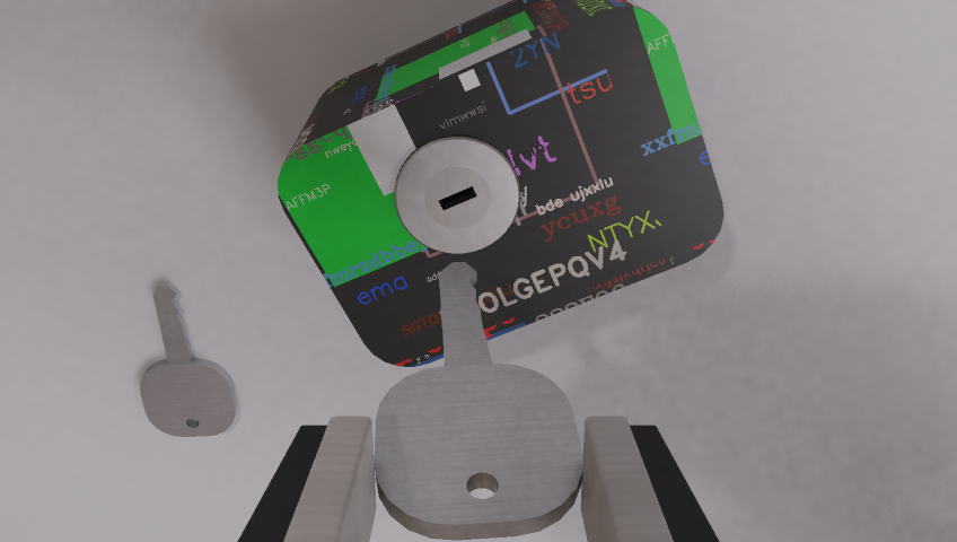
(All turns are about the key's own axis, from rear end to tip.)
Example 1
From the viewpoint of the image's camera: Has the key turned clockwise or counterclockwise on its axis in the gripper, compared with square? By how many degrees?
Clockwise, 1°
